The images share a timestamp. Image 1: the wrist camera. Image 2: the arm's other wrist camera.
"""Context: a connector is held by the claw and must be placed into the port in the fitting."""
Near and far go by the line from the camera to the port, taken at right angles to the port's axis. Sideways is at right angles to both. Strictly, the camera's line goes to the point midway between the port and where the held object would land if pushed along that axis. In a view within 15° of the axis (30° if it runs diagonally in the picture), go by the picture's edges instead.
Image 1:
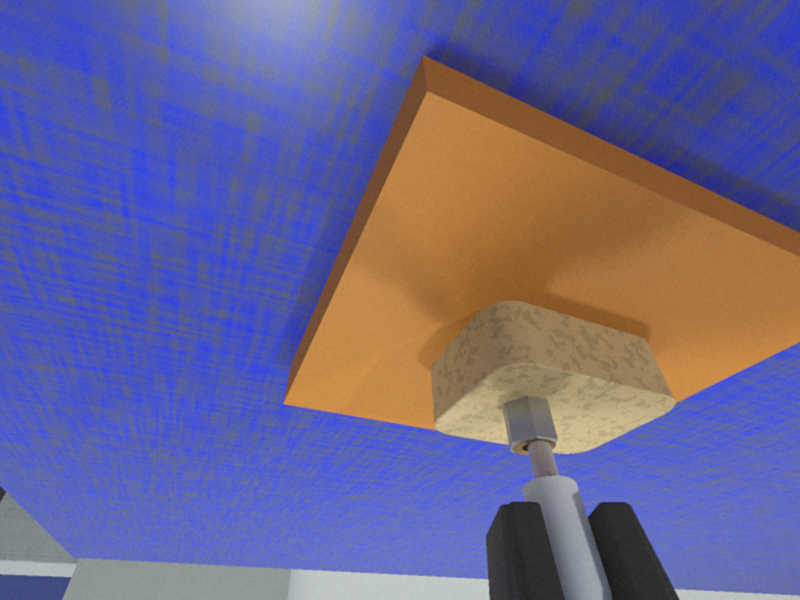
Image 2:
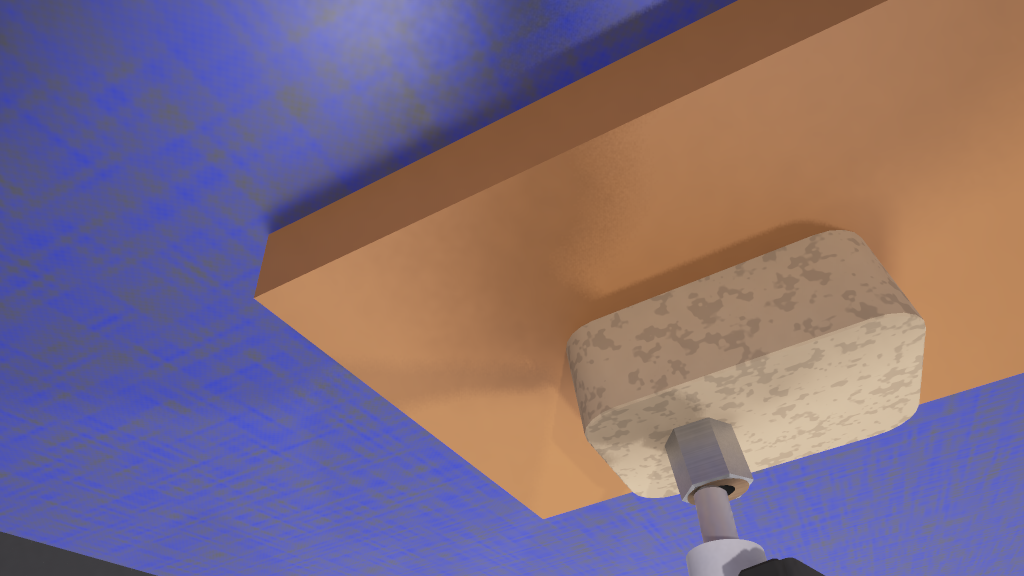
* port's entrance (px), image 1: (533, 447)
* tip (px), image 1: (538, 444)
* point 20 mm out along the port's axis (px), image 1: (553, 536)
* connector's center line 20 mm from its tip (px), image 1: (560, 531)
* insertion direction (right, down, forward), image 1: [-0.01, -0.77, 0.64]
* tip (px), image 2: (709, 490)
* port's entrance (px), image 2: (718, 492)
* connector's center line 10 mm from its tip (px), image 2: (723, 549)
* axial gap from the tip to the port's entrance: 0.5 mm
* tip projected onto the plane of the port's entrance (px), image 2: (708, 488)
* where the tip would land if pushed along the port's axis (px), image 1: (537, 442)

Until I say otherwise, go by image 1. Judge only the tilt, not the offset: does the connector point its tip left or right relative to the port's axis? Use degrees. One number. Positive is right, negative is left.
-1

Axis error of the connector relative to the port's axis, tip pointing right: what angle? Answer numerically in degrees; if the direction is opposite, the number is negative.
-1

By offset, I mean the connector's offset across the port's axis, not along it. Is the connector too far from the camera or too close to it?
Too close to the camera, by 3.0 mm.

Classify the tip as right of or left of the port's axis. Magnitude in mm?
1.2 mm right

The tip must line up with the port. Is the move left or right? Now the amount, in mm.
1.2 mm left

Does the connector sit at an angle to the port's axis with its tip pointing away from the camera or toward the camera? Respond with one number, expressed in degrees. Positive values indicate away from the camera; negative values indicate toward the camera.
9

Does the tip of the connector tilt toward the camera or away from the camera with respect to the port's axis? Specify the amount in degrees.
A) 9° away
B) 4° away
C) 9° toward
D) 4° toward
A

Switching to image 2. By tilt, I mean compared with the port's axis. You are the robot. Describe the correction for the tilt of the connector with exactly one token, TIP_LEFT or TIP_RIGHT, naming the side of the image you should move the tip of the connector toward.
TIP_LEFT

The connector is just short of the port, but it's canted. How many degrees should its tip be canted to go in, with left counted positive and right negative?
+6°
